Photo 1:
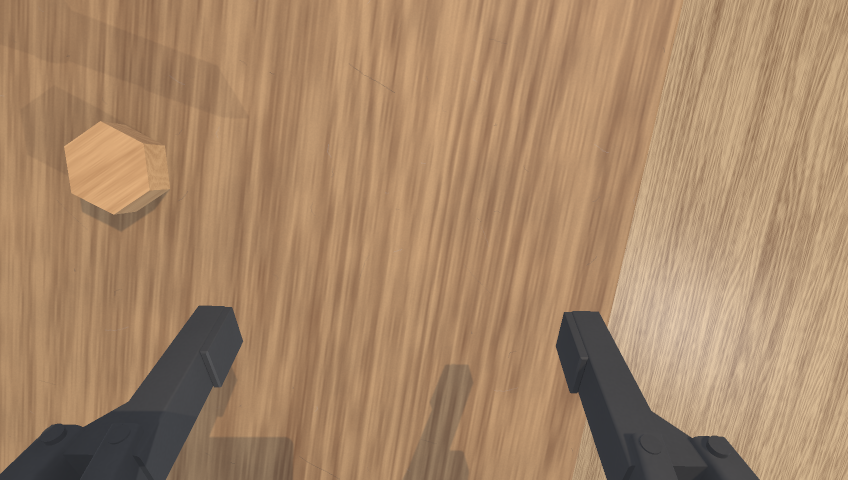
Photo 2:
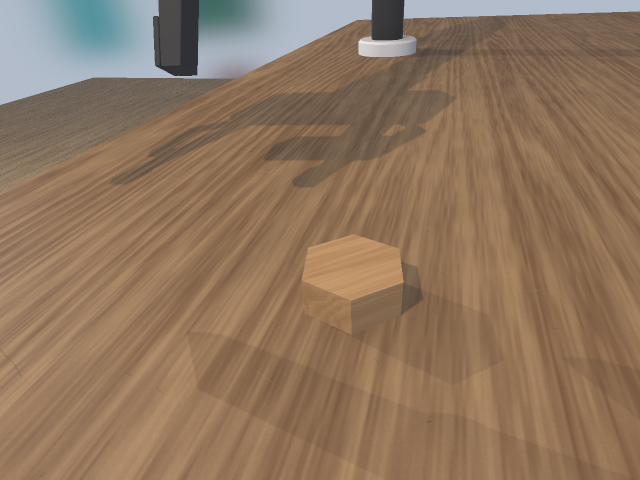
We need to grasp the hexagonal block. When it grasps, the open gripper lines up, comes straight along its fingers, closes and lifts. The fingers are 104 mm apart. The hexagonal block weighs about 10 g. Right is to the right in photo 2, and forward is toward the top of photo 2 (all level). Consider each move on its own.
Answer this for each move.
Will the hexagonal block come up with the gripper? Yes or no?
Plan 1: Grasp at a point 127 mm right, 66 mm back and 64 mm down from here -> Yes
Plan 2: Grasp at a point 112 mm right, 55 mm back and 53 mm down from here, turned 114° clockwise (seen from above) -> No
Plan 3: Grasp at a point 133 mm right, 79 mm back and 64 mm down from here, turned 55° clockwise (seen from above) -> Yes
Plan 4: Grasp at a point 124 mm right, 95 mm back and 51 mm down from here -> No
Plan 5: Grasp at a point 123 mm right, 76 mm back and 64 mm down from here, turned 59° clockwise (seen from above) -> Yes
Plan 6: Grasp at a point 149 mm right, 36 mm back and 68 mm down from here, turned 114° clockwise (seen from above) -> No
